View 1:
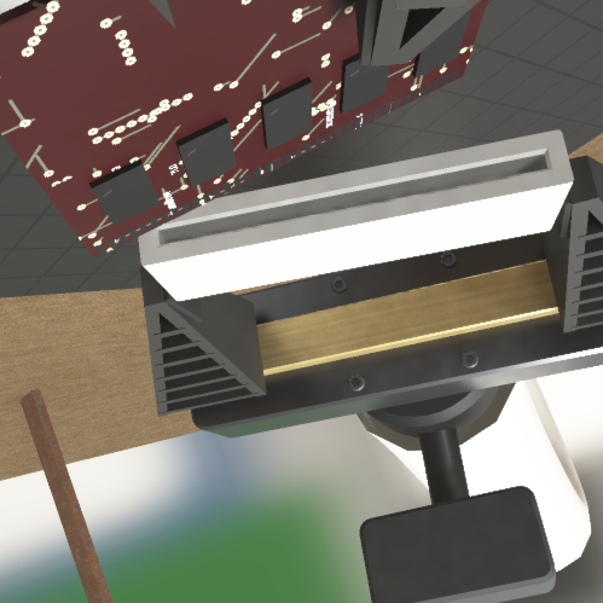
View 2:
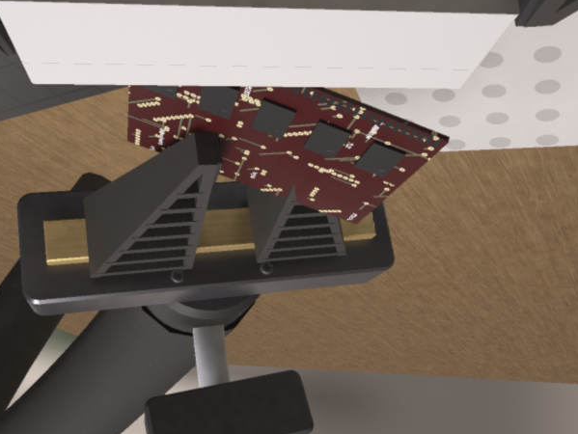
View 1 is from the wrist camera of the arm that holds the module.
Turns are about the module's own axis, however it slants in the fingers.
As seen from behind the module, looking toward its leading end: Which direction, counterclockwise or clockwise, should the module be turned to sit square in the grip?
clockwise
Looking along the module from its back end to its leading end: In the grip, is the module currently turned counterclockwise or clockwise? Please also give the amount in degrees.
counterclockwise, 25 degrees
